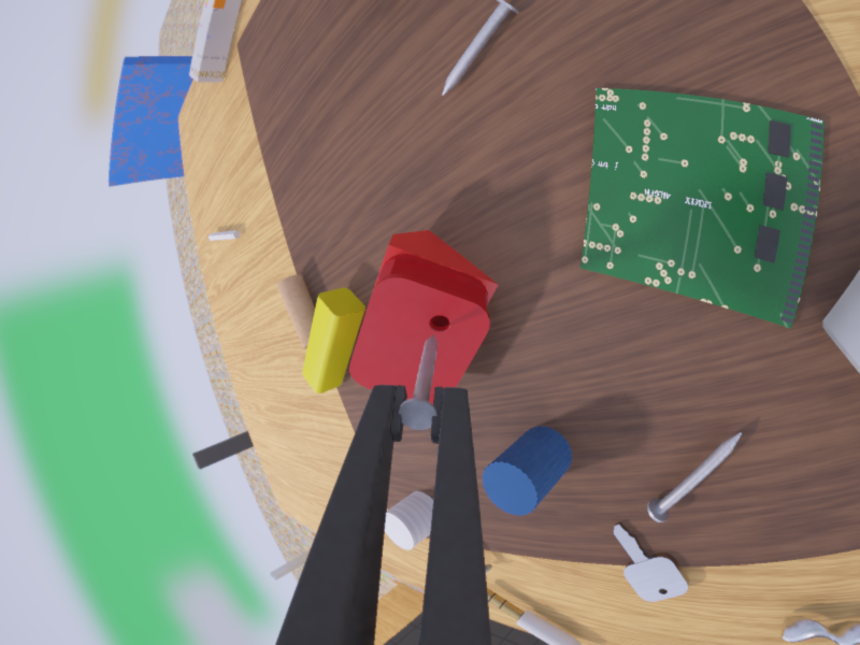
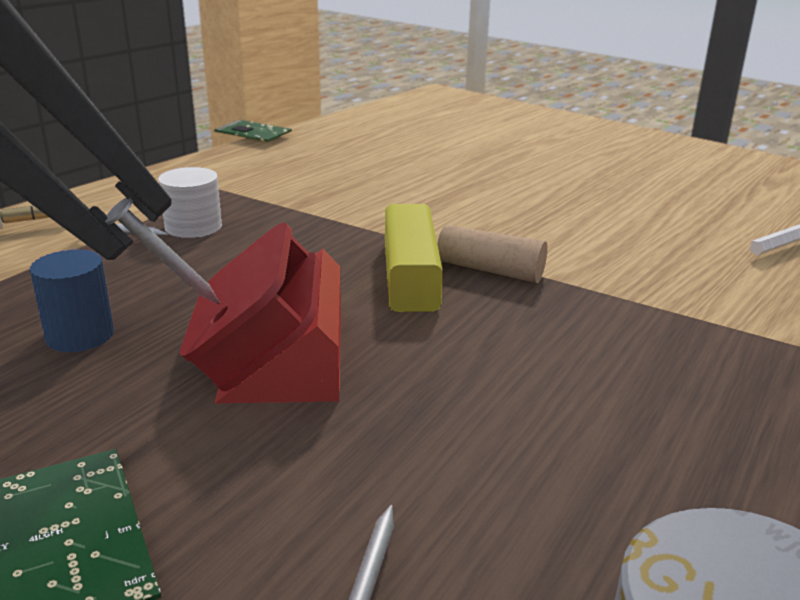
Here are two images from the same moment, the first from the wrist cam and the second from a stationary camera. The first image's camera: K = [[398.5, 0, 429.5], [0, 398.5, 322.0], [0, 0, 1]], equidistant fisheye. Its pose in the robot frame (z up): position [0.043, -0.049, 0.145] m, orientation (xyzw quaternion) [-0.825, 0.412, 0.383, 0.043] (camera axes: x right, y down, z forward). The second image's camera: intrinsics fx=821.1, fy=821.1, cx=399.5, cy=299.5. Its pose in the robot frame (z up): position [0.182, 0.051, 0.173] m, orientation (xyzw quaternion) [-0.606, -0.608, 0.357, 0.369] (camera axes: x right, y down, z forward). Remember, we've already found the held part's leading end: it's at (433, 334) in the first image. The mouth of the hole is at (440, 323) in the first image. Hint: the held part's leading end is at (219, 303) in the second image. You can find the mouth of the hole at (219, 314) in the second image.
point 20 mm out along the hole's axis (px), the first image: (435, 364)
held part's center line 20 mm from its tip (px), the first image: (427, 367)
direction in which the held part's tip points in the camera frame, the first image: [0.10, -0.45, 0.89]
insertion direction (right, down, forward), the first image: [0.09, -0.59, 0.80]
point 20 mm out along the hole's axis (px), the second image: (170, 269)
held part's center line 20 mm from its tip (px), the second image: (173, 261)
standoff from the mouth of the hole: 1.6 mm
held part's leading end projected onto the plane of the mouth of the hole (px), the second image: (222, 307)
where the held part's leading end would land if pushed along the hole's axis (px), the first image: (433, 331)
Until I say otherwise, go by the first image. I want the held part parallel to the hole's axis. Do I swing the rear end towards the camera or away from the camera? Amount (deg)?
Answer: 9° away
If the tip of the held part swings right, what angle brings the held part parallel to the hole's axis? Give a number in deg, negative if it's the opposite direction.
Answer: -2
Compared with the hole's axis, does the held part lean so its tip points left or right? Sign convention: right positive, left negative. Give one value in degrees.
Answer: 2
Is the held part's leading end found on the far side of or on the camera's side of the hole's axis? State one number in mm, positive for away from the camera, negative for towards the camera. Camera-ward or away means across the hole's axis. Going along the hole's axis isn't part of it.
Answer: 3.6
